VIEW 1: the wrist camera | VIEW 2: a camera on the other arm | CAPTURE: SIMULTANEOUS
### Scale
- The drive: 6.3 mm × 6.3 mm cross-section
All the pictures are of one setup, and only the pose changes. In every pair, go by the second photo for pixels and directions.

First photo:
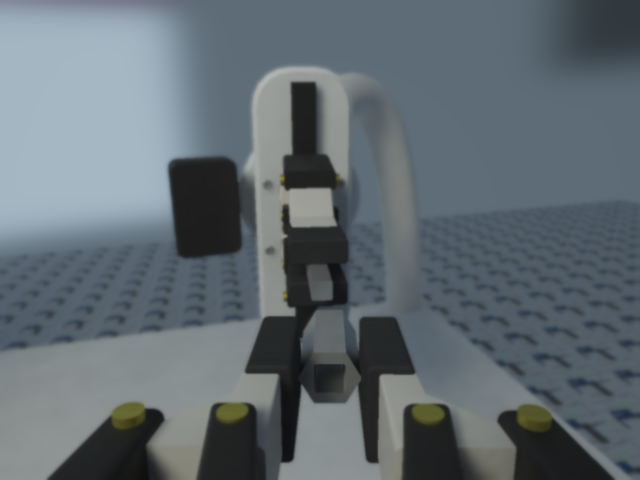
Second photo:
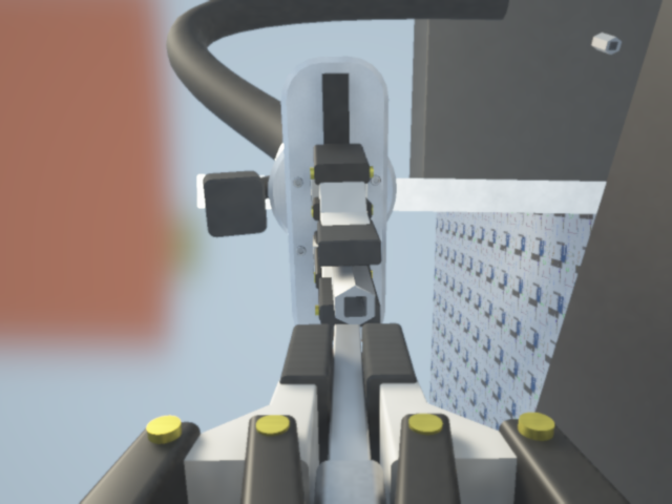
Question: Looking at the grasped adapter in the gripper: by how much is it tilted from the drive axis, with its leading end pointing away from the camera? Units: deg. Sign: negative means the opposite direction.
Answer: 6.3
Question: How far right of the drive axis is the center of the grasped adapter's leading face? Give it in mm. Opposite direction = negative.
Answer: 2.5
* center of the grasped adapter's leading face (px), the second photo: (355, 306)

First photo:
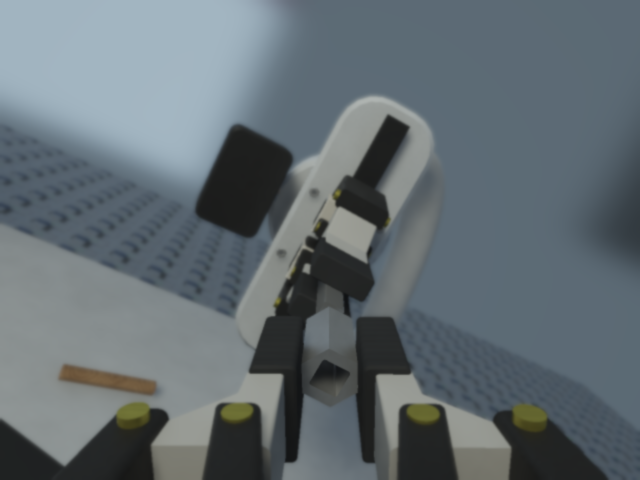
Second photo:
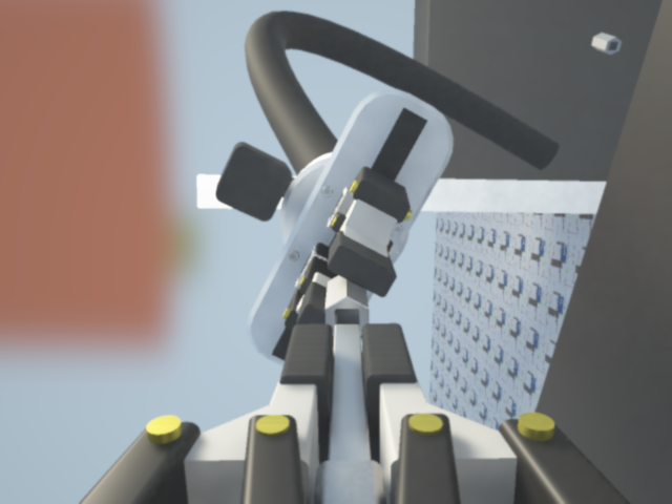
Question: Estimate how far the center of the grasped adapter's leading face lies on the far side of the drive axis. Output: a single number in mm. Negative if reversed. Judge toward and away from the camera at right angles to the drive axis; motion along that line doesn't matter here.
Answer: 0.0
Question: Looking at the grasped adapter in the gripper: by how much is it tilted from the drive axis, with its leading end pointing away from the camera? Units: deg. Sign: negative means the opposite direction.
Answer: 0.0
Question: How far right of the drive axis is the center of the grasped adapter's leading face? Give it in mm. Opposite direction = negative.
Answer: 0.0
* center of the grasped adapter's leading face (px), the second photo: (347, 320)

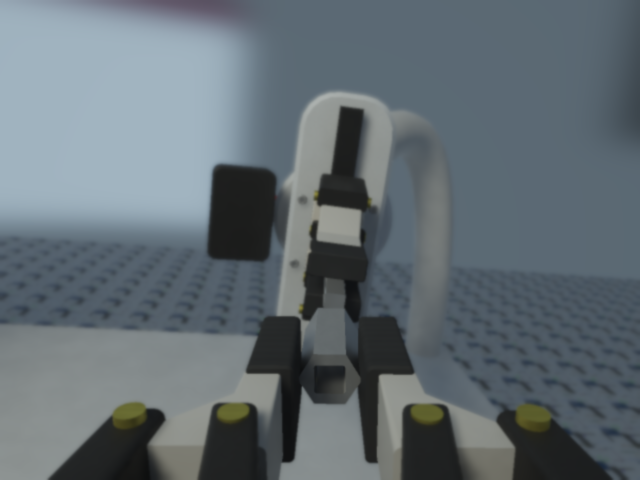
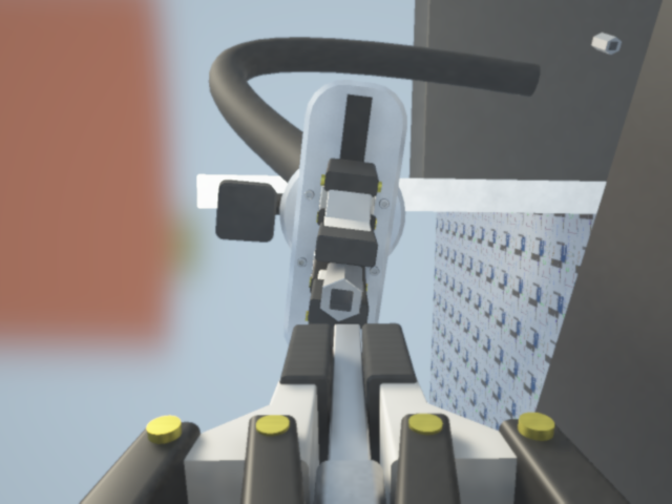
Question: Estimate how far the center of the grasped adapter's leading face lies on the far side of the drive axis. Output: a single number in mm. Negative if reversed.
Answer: -1.3
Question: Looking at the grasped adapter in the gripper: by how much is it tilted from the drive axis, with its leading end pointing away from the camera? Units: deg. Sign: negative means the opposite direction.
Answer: 0.7
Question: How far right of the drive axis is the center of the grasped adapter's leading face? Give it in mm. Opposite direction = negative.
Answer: -1.7
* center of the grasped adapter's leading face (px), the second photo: (341, 300)

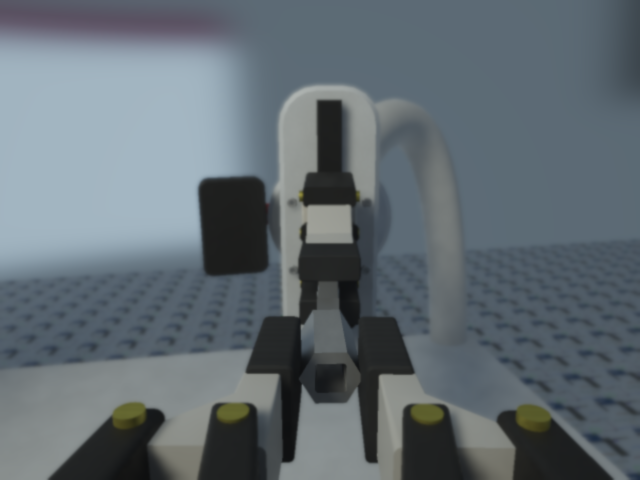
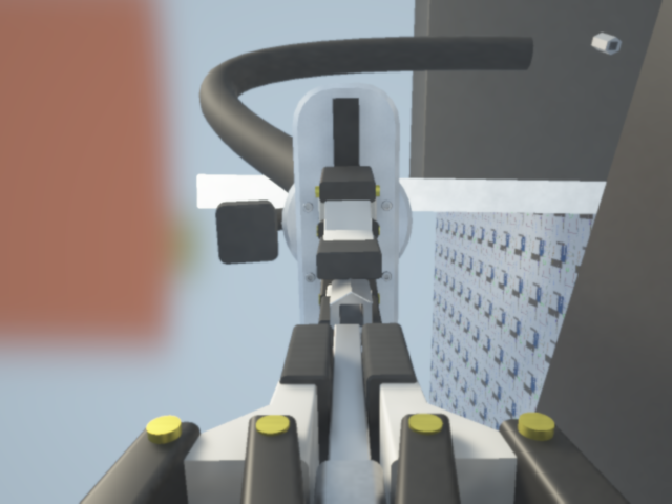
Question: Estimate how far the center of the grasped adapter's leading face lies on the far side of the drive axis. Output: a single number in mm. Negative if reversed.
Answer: -0.4
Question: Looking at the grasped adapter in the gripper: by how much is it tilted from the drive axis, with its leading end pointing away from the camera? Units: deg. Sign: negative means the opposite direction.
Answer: -2.6
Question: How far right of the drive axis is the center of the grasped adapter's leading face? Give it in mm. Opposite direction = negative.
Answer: 1.2
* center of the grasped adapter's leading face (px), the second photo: (351, 315)

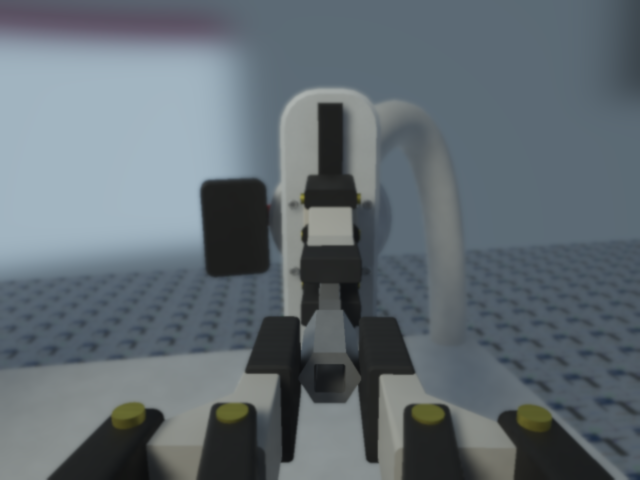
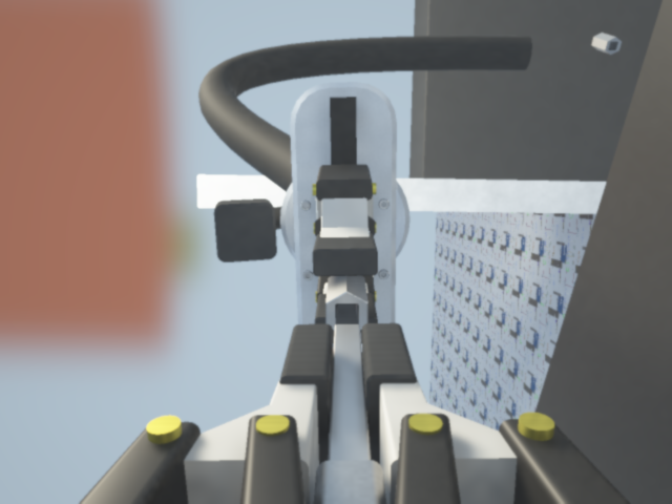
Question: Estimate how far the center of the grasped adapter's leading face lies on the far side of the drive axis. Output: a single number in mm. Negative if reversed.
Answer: 0.0
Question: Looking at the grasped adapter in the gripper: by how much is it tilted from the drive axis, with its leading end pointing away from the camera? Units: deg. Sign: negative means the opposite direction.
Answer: 0.0
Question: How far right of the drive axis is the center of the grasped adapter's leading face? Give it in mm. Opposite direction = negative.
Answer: 0.0
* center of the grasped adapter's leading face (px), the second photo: (347, 314)

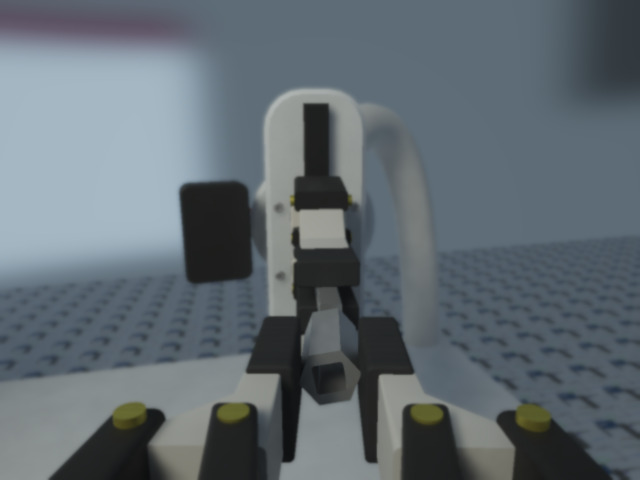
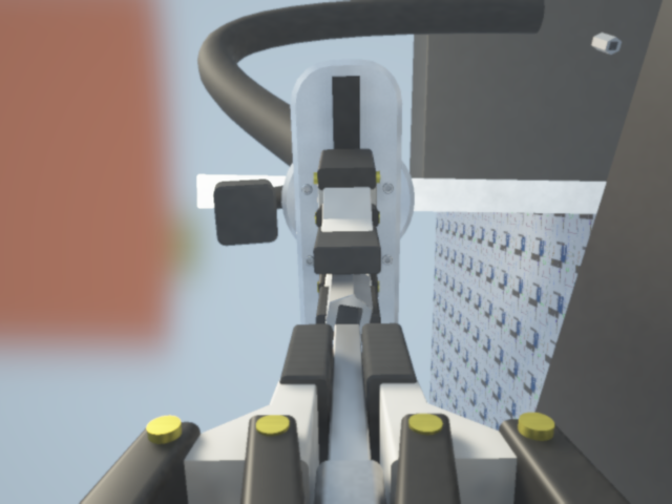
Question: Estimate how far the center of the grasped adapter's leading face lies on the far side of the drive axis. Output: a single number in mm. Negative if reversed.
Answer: -1.1
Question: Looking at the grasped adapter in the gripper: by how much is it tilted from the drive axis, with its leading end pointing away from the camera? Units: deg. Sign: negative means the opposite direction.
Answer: 4.1
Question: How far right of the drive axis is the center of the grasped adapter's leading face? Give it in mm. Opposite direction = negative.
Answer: 0.5
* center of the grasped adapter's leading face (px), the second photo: (348, 317)
